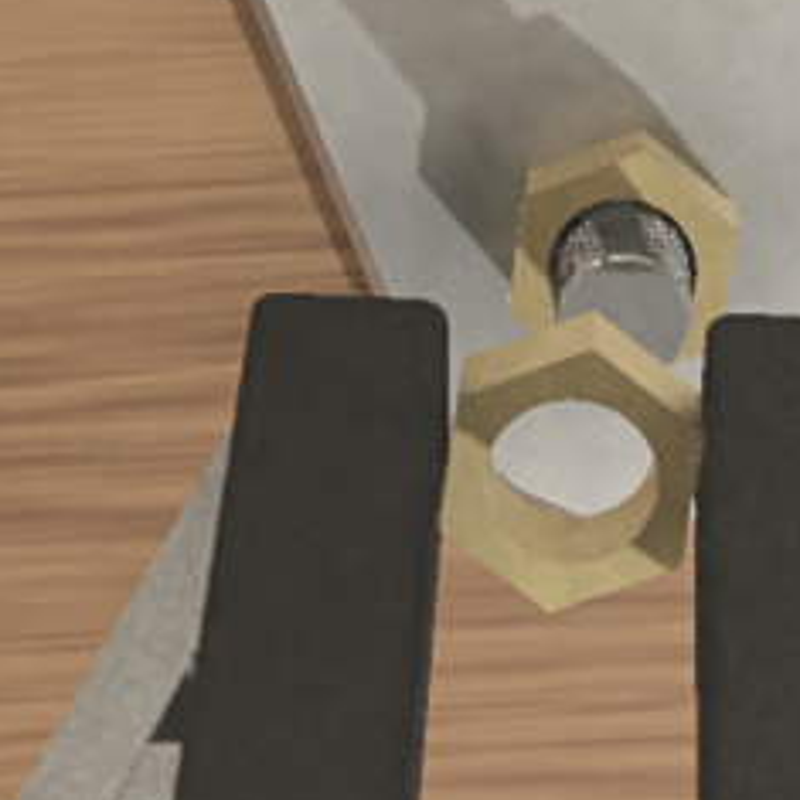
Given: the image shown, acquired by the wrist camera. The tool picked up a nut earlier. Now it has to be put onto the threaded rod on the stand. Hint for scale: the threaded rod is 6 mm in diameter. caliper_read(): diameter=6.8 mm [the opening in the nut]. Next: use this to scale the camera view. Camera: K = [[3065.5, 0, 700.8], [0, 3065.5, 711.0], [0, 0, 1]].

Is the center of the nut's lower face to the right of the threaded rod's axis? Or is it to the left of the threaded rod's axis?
left

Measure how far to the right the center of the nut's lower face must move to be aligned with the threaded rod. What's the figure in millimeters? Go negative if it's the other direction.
2.1

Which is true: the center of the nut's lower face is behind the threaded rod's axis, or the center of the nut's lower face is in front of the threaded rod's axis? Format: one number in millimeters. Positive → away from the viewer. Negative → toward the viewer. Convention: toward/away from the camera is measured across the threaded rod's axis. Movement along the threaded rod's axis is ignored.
2.5

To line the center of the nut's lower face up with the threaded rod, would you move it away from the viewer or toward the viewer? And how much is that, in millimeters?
2.5 mm toward

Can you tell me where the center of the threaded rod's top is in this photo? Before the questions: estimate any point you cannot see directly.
[623, 322]

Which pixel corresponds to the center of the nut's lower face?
[572, 438]

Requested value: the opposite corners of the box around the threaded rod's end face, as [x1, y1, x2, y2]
[555, 255, 690, 387]

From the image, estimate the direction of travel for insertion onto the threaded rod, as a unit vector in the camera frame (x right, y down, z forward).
[-0.03, -0.39, 0.92]

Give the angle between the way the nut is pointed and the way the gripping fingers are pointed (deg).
20.4

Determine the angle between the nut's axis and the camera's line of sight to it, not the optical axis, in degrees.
19.8

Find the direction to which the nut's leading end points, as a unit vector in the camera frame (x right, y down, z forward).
[-0.03, -0.42, 0.91]

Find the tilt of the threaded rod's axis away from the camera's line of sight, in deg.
15.8

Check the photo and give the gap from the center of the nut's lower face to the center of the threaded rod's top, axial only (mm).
8.4

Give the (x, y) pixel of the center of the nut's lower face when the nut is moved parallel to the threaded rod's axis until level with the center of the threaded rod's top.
[574, 378]
